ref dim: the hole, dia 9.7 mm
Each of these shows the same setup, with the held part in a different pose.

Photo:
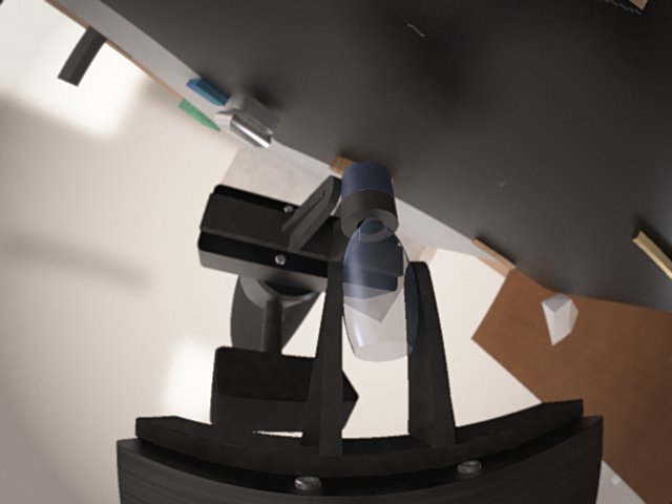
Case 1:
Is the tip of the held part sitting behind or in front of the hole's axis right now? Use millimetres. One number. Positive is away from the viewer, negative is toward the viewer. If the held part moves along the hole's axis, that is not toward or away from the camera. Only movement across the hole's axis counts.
-2.8

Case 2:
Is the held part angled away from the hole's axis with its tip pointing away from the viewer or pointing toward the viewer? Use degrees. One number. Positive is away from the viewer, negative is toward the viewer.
+13

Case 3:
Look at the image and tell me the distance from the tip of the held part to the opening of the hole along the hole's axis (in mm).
0.8 mm

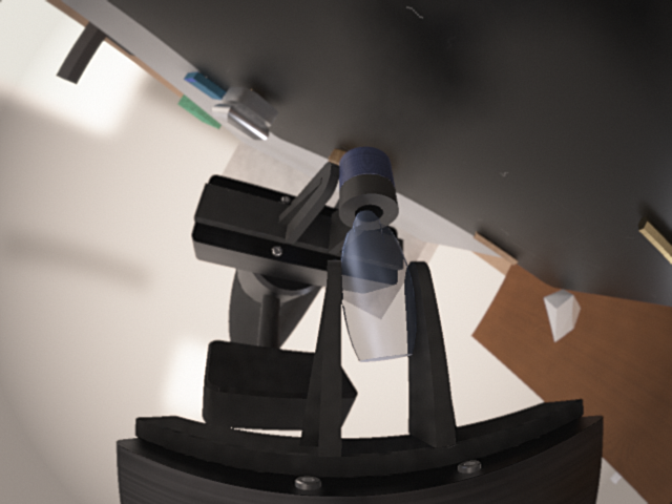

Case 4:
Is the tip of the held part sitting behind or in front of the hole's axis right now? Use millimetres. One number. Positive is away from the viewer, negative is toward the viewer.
-1.4

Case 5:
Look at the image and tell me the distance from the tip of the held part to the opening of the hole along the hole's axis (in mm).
1.9 mm

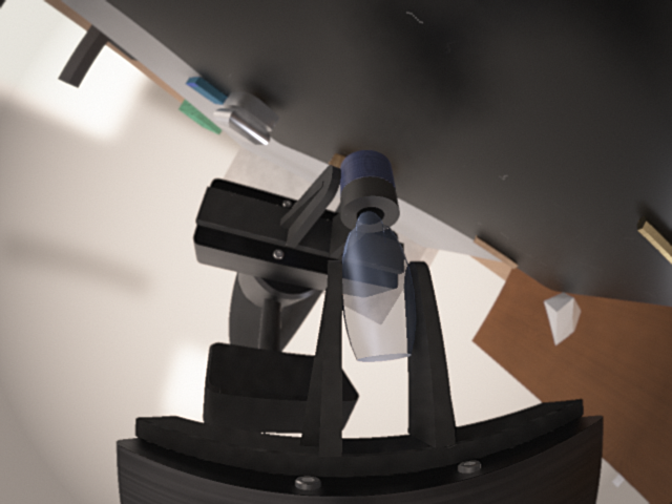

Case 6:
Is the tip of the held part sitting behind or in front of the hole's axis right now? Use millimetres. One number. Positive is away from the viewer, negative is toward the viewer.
-1.7

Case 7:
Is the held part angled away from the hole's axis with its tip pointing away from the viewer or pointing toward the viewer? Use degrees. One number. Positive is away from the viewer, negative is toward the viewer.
+1

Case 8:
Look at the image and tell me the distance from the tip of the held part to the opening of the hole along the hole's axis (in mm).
1.7 mm

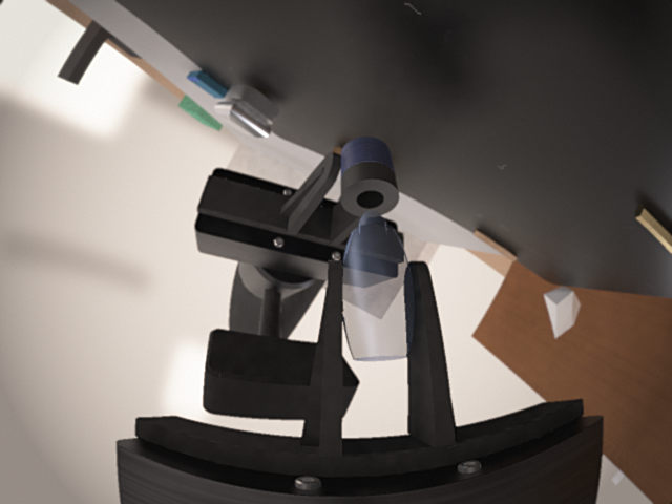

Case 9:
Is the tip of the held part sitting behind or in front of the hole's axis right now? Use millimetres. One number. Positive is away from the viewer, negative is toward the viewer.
0.0

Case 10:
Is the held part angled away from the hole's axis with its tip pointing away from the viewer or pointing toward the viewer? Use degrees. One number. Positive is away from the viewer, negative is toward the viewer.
0

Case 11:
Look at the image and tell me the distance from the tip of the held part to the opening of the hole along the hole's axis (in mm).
7.2 mm

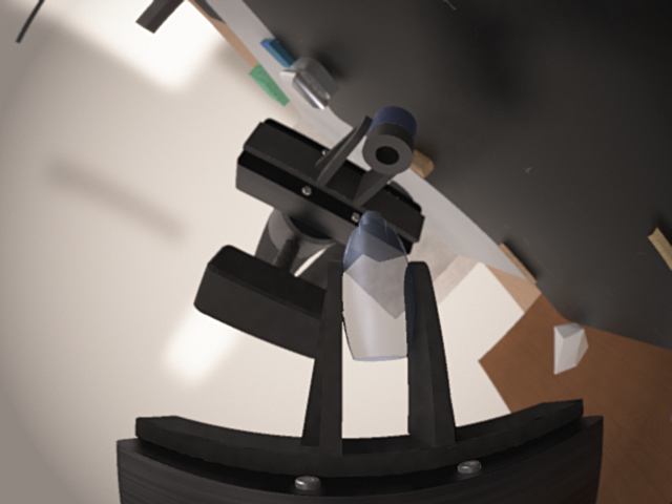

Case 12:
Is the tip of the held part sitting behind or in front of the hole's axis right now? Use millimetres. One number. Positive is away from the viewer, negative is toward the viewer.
+2.2

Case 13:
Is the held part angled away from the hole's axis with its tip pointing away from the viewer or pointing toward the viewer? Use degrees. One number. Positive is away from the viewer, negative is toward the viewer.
+2

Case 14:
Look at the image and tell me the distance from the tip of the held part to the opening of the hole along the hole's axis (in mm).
29.7 mm

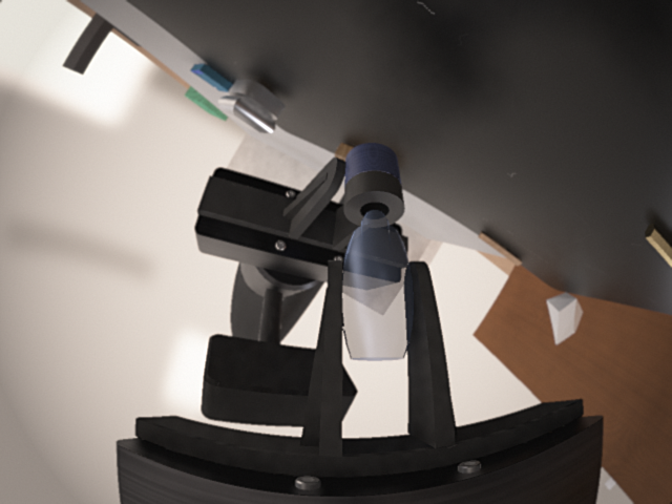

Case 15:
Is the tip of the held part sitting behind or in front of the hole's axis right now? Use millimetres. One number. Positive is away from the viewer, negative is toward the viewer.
+0.1

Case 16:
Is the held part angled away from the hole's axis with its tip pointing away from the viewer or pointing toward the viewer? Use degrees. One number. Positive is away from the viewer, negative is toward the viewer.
0

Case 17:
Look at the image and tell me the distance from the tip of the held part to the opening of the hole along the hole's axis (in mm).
1.6 mm

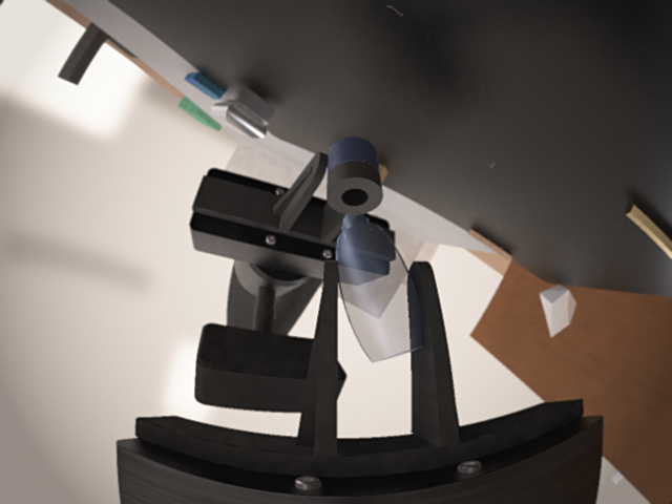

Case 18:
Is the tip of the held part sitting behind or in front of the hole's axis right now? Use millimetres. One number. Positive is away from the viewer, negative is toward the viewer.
-2.3

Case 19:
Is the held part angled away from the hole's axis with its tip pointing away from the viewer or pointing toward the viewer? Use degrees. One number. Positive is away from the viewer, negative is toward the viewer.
-1

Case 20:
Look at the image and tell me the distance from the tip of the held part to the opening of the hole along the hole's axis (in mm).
10.4 mm

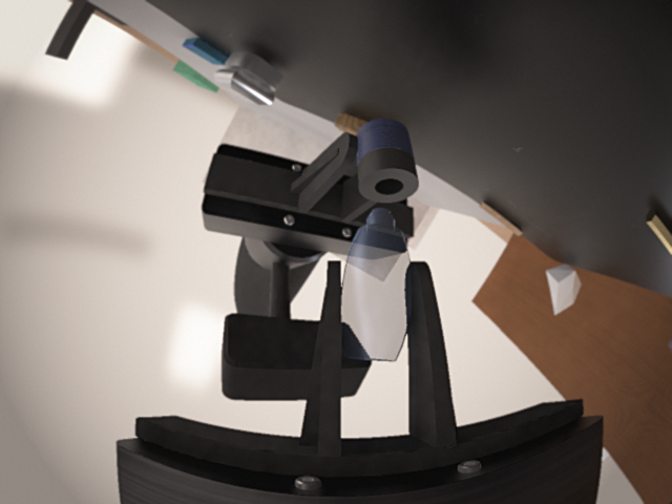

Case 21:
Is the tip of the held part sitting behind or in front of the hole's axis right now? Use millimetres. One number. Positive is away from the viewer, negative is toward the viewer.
+0.9

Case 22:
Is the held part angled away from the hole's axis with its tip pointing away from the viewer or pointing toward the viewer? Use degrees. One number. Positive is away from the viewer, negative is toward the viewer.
+2

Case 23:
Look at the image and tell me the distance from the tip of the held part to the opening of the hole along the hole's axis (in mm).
9.0 mm
